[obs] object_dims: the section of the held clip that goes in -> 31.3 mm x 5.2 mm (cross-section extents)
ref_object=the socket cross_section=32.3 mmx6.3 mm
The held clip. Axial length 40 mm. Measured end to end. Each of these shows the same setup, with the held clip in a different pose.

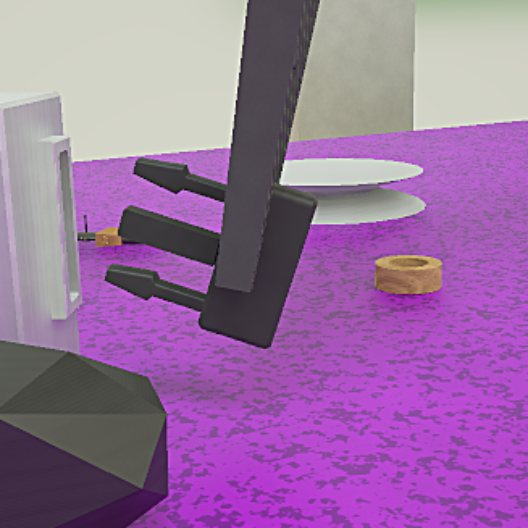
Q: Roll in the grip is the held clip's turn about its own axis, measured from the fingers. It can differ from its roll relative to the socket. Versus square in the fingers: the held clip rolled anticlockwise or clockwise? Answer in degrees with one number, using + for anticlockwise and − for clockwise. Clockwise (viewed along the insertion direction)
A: 8

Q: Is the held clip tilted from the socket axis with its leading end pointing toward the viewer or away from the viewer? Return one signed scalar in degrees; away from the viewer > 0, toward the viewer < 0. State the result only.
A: -4
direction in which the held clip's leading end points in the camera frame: [-0.95, -0.31, 0.05]

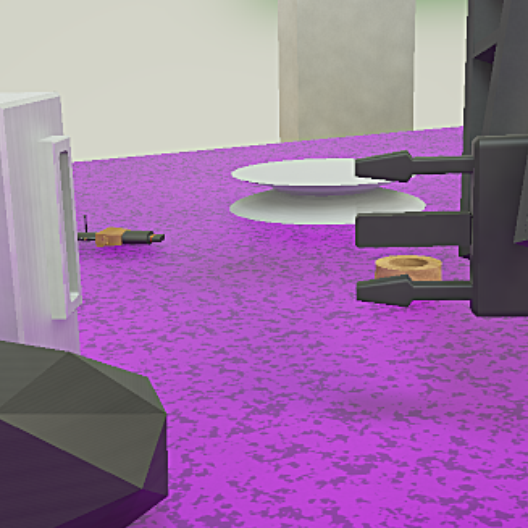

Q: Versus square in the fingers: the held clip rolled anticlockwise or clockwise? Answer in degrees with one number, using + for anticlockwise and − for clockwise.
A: 17

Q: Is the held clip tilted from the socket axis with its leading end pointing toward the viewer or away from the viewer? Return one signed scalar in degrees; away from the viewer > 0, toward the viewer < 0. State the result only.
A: 2
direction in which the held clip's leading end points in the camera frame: [-0.98, 0.01, 0.18]

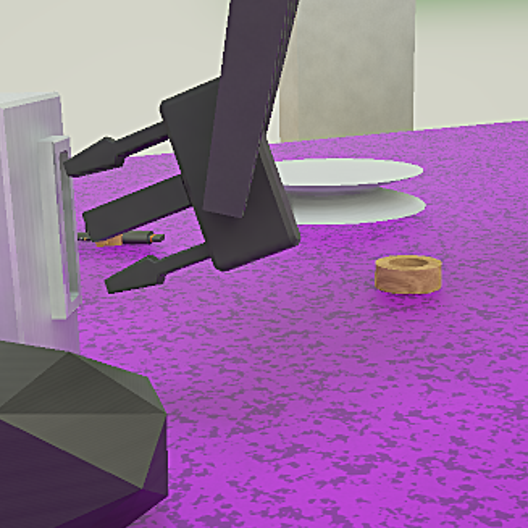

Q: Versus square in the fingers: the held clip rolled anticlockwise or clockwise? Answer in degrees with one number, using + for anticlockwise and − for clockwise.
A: -14

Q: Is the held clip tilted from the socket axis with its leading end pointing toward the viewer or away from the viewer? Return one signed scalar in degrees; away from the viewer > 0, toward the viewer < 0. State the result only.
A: 7
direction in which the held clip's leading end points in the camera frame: [-0.91, 0.32, 0.27]

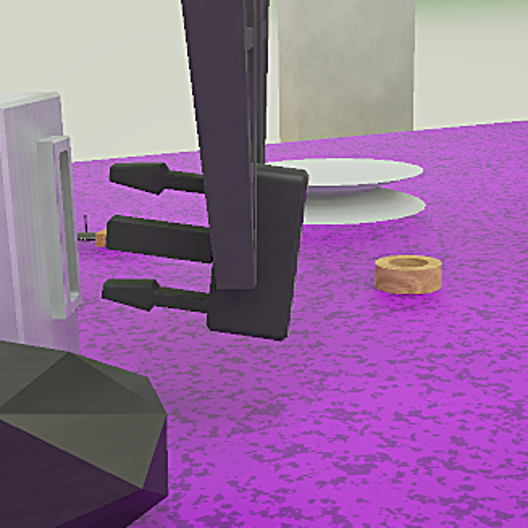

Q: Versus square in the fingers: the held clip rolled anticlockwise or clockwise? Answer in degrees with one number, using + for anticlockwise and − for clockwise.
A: -1

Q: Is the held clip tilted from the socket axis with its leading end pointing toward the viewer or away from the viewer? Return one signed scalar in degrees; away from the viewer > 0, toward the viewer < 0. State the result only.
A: -1
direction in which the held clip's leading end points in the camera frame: [-0.98, -0.14, 0.11]

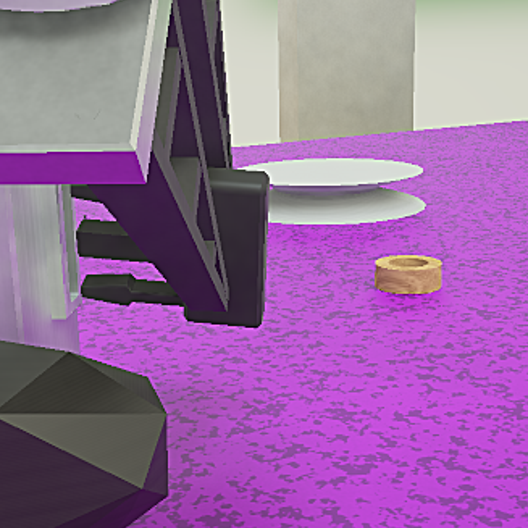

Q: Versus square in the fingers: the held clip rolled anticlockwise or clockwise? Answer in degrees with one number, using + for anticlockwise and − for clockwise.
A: -25

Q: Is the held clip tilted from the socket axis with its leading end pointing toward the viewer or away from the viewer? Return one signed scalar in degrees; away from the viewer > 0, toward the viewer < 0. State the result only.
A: -1
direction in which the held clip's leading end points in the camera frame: [-0.99, -0.09, 0.12]

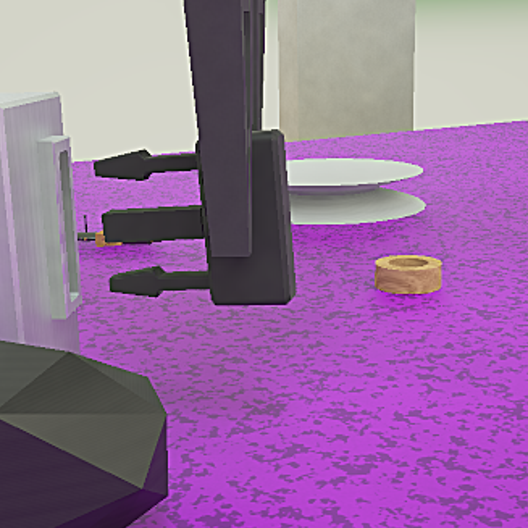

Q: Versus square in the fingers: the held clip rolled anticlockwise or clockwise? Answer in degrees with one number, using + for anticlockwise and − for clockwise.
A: 0

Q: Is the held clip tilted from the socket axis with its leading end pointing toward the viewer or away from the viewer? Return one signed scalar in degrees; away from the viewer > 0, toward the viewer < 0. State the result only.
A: 8
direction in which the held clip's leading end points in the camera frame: [-0.96, 0.02, 0.29]

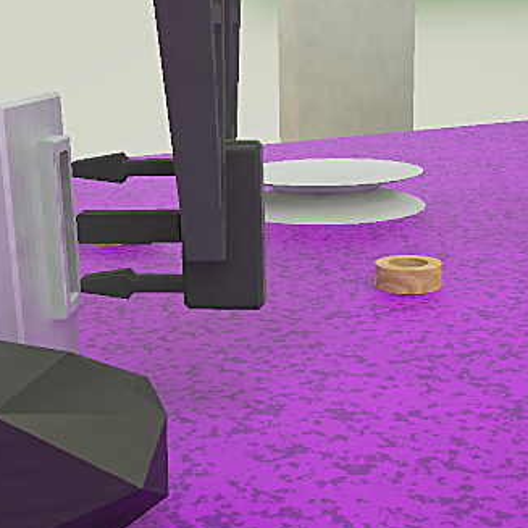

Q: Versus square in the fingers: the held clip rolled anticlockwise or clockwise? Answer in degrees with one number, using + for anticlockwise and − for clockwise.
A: 0

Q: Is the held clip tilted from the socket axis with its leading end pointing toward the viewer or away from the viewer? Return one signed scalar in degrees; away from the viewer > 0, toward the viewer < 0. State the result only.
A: 0
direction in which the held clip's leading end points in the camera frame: [-0.99, -0.01, 0.15]

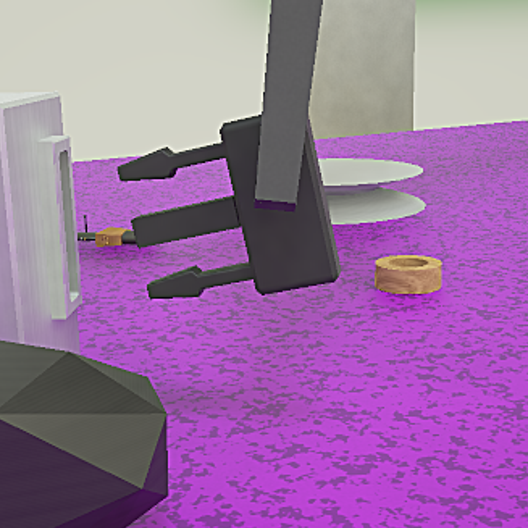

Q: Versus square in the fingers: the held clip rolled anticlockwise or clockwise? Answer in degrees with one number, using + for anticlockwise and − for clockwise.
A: 25

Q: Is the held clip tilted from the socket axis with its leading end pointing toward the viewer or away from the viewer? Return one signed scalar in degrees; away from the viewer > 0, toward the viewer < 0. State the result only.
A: 6
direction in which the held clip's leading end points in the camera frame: [-0.95, 0.18, 0.26]
